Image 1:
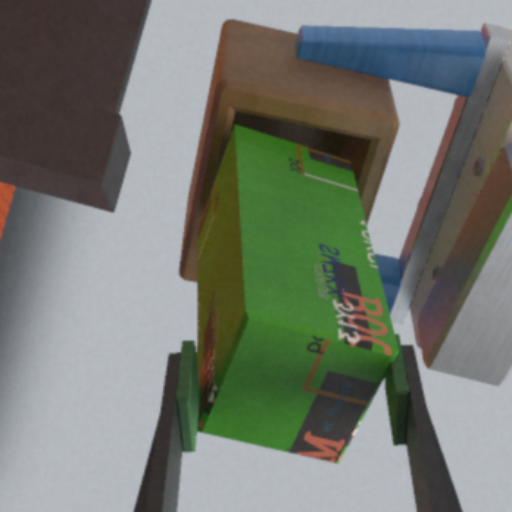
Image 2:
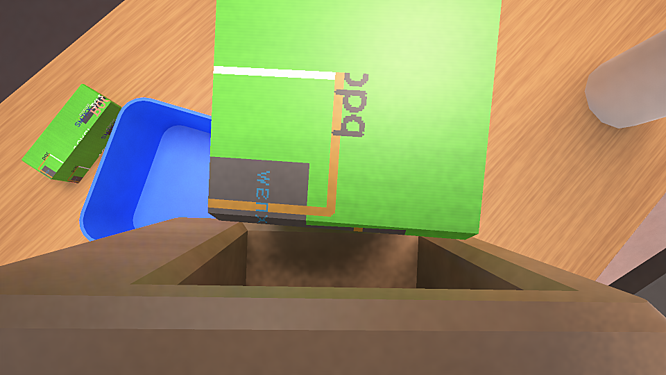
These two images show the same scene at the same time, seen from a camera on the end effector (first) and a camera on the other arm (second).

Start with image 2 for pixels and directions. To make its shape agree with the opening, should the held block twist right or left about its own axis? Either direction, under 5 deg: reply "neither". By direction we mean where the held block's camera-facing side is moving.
Right
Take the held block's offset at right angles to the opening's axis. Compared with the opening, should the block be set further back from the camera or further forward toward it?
Further forward
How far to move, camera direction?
4.1 mm toward the camera.
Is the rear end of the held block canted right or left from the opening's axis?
Right
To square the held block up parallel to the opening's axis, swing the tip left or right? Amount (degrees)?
Right, 2 deg
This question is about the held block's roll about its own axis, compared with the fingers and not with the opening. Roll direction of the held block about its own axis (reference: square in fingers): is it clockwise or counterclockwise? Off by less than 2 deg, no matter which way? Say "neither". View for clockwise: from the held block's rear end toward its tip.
Clockwise
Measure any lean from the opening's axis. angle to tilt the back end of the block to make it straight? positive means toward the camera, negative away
-2°
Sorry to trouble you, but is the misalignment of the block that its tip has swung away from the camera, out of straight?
Yes
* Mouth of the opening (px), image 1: (287, 189)
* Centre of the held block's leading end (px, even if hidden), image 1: (272, 193)
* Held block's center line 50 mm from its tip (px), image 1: (285, 305)
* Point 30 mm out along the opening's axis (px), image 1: (290, 253)
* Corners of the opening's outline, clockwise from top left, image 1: (234, 113), (372, 142), (335, 258), (208, 234)
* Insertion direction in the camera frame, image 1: [-0.01, -0.62, 0.78]
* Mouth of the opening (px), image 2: (343, 241)
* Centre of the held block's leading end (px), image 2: (342, 212)
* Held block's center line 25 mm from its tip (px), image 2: (354, 48)
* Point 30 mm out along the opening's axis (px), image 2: (351, 30)
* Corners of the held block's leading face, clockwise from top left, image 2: (219, 220), (277, 197), (413, 207), (465, 239)
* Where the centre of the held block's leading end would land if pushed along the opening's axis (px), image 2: (341, 236)
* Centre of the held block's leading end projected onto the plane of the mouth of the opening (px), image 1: (272, 186)
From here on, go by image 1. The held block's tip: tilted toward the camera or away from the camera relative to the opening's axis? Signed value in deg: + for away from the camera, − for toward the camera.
1
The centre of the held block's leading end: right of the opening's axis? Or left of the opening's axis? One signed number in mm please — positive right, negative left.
-3.9
